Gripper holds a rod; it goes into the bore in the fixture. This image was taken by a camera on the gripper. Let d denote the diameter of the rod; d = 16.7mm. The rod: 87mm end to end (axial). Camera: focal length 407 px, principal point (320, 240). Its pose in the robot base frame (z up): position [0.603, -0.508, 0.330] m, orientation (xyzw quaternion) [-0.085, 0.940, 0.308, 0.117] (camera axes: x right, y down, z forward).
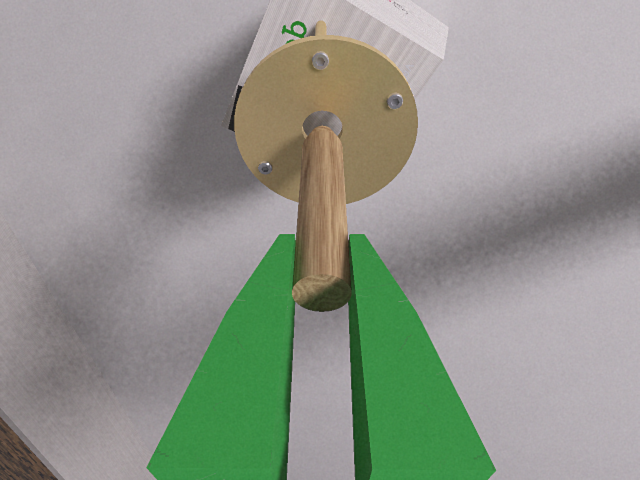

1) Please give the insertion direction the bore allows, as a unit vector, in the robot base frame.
[0.28, -0.12, -0.95]

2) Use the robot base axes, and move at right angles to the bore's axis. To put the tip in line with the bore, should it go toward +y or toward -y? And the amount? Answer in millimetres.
0 mm

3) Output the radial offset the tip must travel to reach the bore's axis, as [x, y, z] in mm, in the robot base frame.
[0.0, 0.1, 0.0]

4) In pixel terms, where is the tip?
(322, 136)

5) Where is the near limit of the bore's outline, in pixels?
(322, 110)

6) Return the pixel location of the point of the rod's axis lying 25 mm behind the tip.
(322, 169)

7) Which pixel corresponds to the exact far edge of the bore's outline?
(322, 147)

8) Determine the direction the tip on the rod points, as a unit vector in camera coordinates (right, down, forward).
[0.01, -0.69, 0.72]

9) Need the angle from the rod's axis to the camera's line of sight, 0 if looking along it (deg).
29

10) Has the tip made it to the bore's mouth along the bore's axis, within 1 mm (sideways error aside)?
No

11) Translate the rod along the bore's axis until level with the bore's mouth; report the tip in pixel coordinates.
(322, 129)
